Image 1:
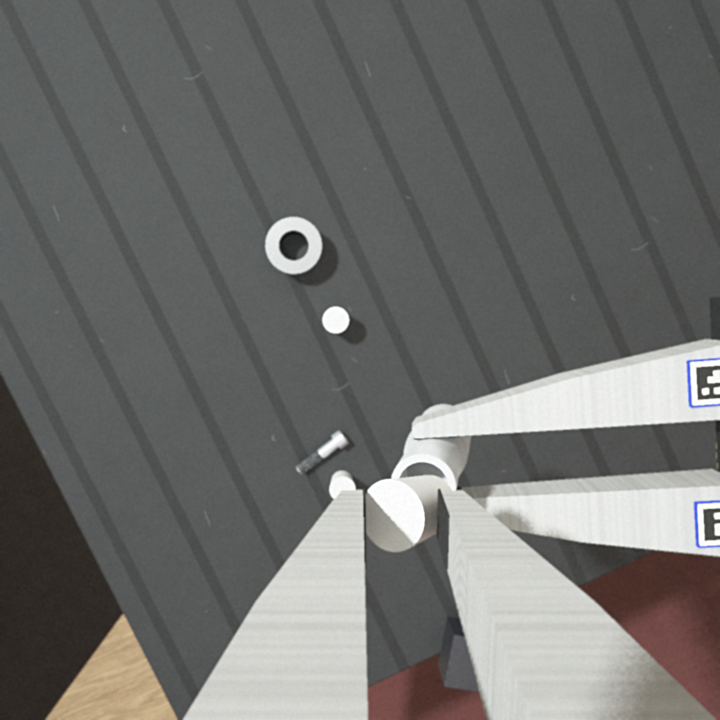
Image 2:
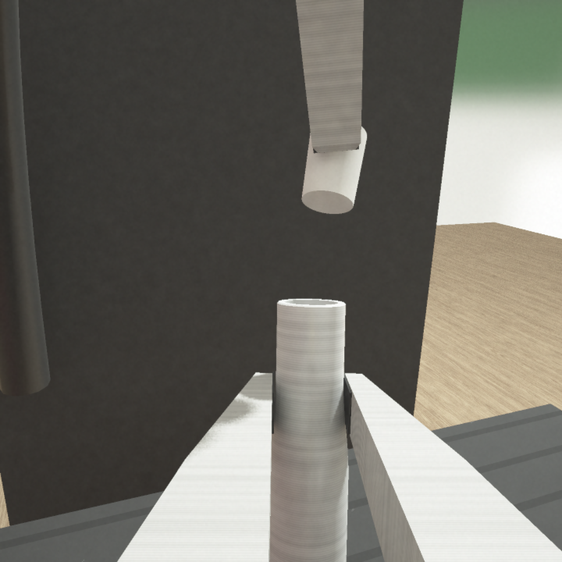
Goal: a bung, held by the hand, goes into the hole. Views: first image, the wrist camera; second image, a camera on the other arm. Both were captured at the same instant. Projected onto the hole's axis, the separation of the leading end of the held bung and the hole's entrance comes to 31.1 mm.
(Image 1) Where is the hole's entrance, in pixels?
(423, 486)
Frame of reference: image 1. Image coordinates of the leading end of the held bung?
(430, 503)
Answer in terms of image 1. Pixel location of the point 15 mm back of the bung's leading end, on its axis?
(407, 510)
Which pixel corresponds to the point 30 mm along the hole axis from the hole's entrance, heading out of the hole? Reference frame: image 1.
(412, 515)
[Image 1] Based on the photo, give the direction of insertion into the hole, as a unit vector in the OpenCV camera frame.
[0.20, -0.08, 0.98]
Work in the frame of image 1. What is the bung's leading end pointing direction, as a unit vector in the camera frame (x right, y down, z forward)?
[0.51, 0.06, 0.86]
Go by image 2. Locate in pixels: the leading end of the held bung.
(327, 202)
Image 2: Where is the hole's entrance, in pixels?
(311, 302)
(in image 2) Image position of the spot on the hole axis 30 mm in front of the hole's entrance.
(313, 207)
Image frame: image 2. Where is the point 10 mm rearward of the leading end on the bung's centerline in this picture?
(332, 173)
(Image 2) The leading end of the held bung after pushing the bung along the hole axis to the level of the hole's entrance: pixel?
(325, 304)
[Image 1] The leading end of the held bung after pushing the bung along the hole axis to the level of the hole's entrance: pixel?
(439, 475)
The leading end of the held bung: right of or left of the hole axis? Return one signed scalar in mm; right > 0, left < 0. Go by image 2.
4.3
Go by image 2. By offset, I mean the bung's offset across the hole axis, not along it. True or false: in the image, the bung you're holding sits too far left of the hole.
False
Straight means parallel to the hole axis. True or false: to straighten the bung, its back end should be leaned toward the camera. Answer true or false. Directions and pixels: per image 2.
true
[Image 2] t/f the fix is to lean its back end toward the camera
true
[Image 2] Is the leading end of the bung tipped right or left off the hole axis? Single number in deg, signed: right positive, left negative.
-8
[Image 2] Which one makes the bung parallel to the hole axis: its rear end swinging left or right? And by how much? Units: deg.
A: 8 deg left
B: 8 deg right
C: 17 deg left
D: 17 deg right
A
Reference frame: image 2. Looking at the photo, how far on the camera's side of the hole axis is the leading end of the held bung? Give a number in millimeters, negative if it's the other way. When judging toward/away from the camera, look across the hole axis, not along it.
5.4
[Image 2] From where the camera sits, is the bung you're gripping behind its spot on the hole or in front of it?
In front
